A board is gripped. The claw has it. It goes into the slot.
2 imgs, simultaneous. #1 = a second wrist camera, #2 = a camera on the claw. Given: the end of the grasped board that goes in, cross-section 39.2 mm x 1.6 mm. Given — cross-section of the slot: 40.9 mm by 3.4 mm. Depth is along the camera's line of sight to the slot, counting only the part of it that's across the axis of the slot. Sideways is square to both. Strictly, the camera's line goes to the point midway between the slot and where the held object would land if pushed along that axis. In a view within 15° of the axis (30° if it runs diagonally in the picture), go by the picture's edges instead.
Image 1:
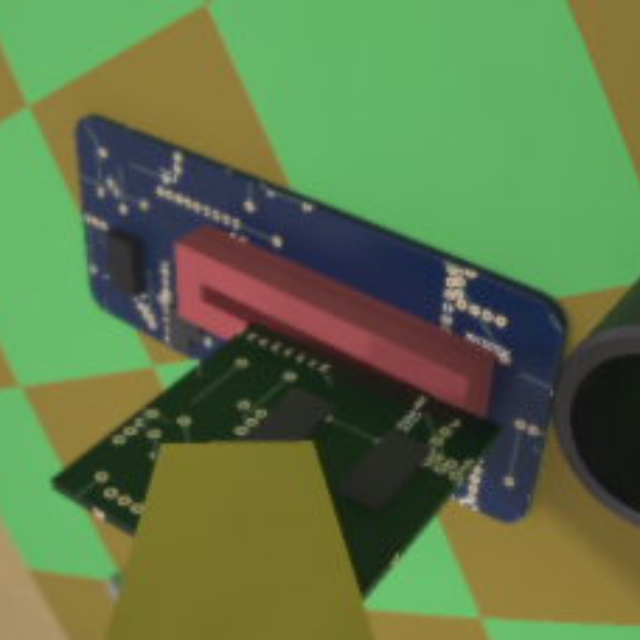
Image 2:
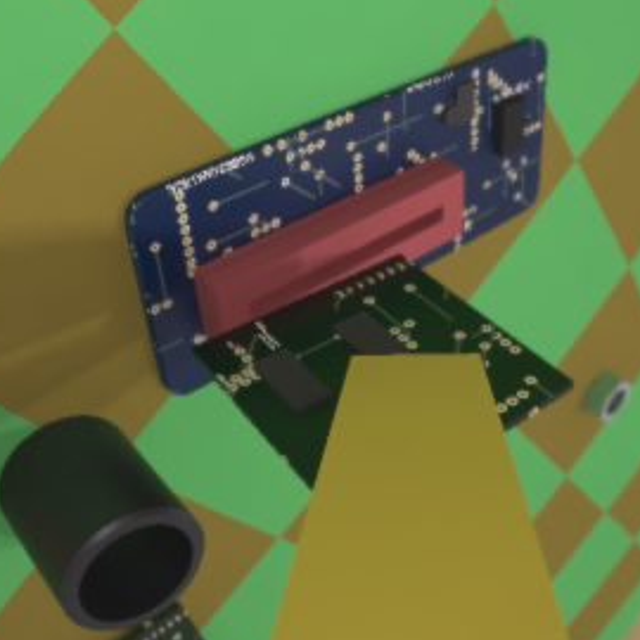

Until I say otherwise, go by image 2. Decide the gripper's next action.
Swing the board's back end 3 degrees up in the image and 3 degrees farther from the camera, pivoting on its leading end. Move the board 0.0105 m up in the image and 0.0060 m farther from the camera. Then push it straight in.
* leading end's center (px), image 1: (371, 374)
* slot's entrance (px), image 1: (308, 344)
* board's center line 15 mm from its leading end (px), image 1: (308, 435)
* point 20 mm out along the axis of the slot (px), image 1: (212, 414)
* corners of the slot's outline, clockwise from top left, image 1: (200, 282), (431, 393), (428, 413), (201, 300)
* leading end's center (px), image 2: (300, 301)
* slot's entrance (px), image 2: (352, 259)
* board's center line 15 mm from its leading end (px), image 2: (354, 350)
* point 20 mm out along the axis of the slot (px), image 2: (435, 315)
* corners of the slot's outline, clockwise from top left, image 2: (248, 303), (442, 204), (442, 220), (251, 320)
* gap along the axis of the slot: 0.0015 m
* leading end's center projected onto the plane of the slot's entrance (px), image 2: (294, 296)
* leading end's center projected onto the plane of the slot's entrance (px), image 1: (378, 369)
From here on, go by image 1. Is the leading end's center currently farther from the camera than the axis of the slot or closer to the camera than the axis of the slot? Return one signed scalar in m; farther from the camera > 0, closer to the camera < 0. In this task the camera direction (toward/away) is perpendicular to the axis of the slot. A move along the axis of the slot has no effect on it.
-0.0084
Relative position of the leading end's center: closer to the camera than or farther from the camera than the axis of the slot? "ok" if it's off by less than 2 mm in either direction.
closer
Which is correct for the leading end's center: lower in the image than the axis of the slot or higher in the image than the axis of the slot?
lower
